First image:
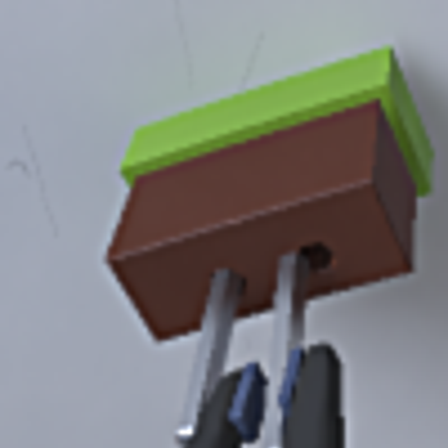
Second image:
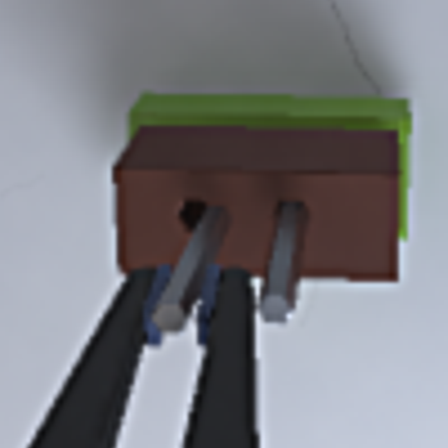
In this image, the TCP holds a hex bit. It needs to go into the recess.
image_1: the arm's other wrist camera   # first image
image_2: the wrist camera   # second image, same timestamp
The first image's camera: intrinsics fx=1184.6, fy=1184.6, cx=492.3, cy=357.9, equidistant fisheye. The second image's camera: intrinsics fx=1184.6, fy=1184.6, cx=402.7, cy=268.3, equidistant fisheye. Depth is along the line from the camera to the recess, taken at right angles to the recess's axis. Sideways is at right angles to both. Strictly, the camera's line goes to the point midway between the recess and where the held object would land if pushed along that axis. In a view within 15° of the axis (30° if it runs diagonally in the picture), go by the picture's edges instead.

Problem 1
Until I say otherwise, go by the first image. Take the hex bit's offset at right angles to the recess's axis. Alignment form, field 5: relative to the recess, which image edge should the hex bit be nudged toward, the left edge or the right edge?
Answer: Right edge

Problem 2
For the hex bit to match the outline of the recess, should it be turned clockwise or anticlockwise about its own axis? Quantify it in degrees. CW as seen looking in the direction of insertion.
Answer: Hard to tell from this view: probably between 19.0 degrees clockwise and 16.0 degrees anticlockwise. A closer look or another angle would help.

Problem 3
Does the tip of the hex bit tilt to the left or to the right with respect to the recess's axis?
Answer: Left

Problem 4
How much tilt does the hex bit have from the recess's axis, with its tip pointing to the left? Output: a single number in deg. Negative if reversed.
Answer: 2.5

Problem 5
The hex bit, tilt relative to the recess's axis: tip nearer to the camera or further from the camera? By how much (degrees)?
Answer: 1.3 degrees nearer
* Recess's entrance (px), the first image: [317, 258]
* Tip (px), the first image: [294, 263]
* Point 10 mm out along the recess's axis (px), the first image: [312, 293]
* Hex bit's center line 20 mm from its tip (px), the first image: [287, 339]
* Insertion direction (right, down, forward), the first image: [-0.03, -0.67, 0.75]
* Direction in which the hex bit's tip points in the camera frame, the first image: [-0.07, -0.69, 0.72]
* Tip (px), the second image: [217, 218]
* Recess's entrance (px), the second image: [194, 215]
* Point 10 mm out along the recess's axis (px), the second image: [187, 234]
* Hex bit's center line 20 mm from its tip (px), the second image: [199, 255]
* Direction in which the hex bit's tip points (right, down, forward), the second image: [0.00, -0.35, 0.94]
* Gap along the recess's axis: 0 mm
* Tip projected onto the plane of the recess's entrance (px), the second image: [217, 218]
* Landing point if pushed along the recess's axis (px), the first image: [294, 262]
